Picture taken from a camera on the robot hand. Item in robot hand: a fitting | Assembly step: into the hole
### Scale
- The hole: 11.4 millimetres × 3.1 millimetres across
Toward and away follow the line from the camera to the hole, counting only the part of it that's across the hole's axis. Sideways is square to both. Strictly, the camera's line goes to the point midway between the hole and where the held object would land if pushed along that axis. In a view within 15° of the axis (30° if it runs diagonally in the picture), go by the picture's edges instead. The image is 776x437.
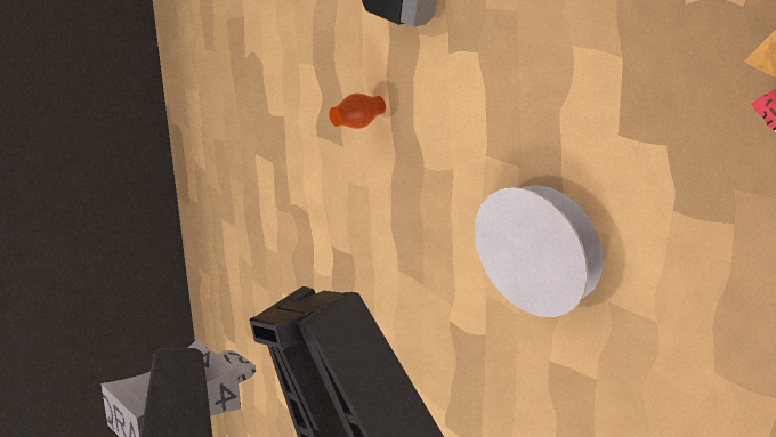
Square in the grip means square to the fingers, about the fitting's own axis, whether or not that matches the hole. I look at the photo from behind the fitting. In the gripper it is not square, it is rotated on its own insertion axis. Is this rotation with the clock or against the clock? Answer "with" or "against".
against
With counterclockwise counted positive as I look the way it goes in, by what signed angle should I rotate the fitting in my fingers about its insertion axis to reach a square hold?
-14.4°
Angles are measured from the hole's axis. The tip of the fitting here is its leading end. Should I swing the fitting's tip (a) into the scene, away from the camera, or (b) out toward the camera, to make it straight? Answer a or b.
b
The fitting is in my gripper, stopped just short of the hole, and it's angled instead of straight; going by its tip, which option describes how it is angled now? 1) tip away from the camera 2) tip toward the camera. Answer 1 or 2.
1
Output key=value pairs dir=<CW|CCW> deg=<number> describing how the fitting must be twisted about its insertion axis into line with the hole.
dir=CCW deg=18.2
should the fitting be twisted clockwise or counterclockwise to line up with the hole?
counterclockwise
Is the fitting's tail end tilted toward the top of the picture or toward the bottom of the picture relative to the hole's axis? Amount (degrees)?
Down, 3.7 deg
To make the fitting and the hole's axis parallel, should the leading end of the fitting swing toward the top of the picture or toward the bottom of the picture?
Down
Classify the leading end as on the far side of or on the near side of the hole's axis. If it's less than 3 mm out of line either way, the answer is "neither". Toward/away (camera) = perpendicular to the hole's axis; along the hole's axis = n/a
Near side
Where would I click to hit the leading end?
(244, 360)
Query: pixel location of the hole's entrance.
(264, 333)
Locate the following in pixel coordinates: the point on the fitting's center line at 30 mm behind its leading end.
(121, 421)
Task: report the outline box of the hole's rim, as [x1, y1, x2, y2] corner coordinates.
[252, 325, 277, 343]
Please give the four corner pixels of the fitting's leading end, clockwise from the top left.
(232, 350), (255, 365), (256, 371), (233, 355)
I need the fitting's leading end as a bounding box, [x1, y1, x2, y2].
[232, 350, 256, 371]
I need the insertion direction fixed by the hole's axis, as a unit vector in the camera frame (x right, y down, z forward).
[0.87, -0.20, 0.46]
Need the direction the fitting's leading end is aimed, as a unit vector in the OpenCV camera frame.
[0.80, -0.22, 0.55]
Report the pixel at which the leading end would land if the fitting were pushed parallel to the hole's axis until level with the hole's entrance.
(291, 341)
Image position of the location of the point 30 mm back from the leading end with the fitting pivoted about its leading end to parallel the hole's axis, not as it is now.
(114, 412)
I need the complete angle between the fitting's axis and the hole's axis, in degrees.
6.8 deg
